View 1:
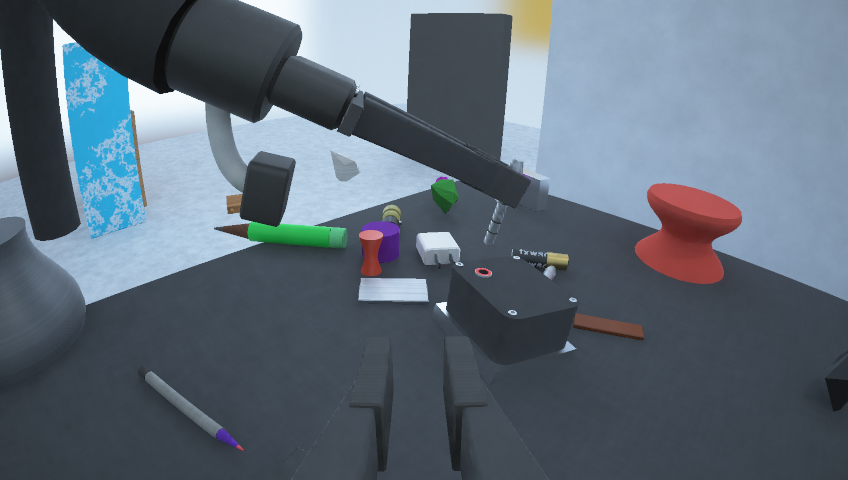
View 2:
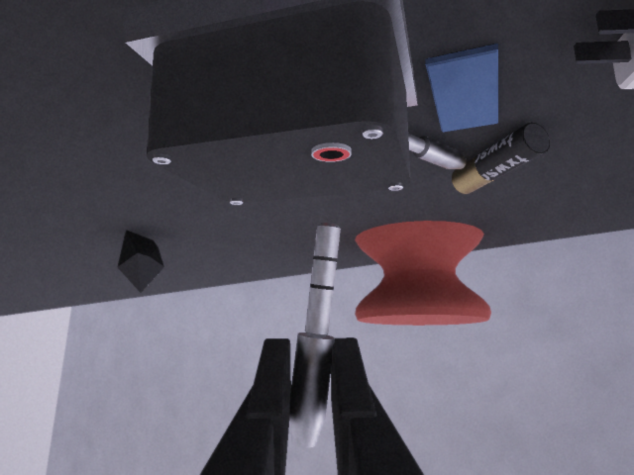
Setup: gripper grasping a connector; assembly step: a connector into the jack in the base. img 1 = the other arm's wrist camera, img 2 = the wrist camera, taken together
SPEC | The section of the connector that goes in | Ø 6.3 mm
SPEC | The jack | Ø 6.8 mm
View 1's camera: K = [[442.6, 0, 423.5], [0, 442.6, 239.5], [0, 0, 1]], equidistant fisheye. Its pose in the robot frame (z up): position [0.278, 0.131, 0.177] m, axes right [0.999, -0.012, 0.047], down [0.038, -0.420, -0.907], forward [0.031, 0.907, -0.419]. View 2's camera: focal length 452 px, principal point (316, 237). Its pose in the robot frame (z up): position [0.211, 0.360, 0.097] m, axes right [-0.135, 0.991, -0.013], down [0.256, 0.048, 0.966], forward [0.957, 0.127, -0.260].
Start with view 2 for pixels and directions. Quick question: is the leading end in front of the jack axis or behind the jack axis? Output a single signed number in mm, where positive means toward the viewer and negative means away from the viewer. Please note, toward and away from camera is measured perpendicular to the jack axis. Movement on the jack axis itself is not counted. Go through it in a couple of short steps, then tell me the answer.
View 2: leading end at (329, 223), jack at (331, 154)
View 1: leading end at (487, 244), jack at (483, 271)
Let g be the gap along the axis, d the offset away from view 2's camera, and s the offset to the right in view 2
s ≈ -0.9 mm
In view 2 it looks 18.4 mm out along the axis: 0.93 g + 0.36 d = 18.4
In view 1 it looks -0.5 mm across the axis (right is positive): 0.93 d - 0.38 s = -0.5
Solving: g = 20.1 mm, d = -0.9 mm
So: 0.9
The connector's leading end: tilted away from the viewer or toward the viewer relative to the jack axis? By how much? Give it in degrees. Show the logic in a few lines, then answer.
If it were straight, the connector would be seen about 77° from end-on
It's seen about 84° from end-on
Its back end leans 84 - 77 = 7° away from the viewer, so its leading end points toward the viewer
So: Toward, 7°
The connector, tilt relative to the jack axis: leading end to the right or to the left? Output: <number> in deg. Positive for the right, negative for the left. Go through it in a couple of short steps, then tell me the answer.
Leading end at (329, 223)
50 mm back along its center line: (307, 412)
If it were straight, that would be at (331, 420)
The difference has a component of 25.3 px to the left
At about 3.92 px/mm, that's 25.3 / 3.92 = 6.5 mm
Its back end leans asin(6.5 / 50) = 7° that way, so its leading end points to the right
So: 7
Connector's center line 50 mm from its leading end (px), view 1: (514, 171)
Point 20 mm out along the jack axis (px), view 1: (488, 243)
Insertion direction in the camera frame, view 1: [-0.11, 0.91, 0.39]
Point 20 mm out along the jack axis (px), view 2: (332, 224)
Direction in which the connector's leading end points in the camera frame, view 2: [0.12, -0.99, 0.07]
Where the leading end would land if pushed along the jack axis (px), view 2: (328, 153)
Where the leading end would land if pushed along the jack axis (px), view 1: (482, 272)
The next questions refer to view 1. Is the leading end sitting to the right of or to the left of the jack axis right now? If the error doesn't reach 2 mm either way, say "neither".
neither
